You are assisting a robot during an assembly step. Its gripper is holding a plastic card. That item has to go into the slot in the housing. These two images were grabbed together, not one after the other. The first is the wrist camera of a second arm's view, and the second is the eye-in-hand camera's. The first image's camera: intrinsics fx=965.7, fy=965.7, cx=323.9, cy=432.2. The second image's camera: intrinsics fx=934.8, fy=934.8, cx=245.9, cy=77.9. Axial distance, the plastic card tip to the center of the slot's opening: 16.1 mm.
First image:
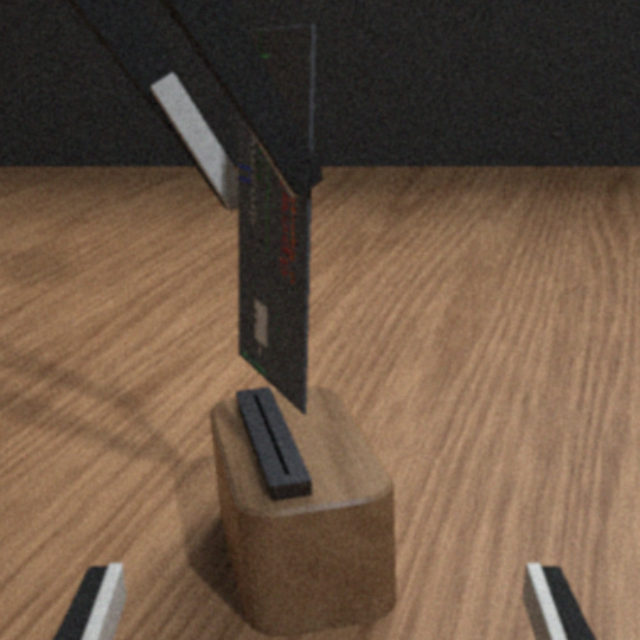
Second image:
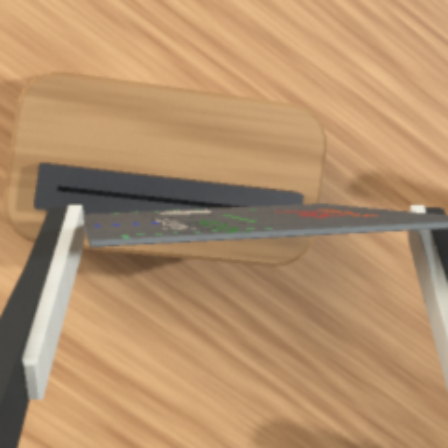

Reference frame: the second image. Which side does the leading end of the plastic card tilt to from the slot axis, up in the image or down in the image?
Down
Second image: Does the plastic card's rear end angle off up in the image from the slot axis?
Yes
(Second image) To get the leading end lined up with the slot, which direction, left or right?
Left
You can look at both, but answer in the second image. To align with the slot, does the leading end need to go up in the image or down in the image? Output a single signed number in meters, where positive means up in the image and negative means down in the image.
0.0003
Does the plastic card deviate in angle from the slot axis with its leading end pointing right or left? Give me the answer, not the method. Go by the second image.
Right
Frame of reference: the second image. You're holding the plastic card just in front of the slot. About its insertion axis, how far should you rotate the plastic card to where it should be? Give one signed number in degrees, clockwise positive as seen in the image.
+9°
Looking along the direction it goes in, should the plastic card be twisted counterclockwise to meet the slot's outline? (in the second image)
No.
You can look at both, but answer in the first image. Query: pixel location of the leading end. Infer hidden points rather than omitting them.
(269, 382)
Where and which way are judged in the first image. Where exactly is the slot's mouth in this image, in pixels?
(269, 431)
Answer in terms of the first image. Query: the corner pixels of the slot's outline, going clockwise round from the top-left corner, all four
(253, 395), (257, 395), (289, 472), (284, 473)
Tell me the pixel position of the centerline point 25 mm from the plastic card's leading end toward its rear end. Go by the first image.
(270, 288)
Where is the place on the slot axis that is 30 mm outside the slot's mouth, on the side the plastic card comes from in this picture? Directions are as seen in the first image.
(261, 327)
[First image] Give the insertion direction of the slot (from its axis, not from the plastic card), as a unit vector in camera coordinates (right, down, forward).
[0.05, 0.90, 0.42]
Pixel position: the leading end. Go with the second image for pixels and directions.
(204, 210)
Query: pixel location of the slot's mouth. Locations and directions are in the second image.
(173, 201)
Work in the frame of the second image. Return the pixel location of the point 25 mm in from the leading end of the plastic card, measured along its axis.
(223, 215)
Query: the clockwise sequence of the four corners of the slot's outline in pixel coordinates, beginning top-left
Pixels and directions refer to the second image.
(62, 186), (279, 210), (278, 215), (61, 191)
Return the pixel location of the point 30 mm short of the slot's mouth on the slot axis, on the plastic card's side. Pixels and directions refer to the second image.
(196, 219)
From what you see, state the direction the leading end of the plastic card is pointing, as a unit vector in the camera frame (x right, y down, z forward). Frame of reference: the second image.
[-0.19, 0.10, 0.98]
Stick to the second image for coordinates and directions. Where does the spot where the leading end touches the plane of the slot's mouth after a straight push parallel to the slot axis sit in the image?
(191, 201)
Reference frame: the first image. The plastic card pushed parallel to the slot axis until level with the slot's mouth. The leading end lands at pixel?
(273, 437)
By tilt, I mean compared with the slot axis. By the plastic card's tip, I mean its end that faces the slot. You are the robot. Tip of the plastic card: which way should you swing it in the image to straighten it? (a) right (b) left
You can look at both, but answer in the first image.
a
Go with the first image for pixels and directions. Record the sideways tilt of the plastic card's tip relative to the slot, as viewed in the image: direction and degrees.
Left, 5°
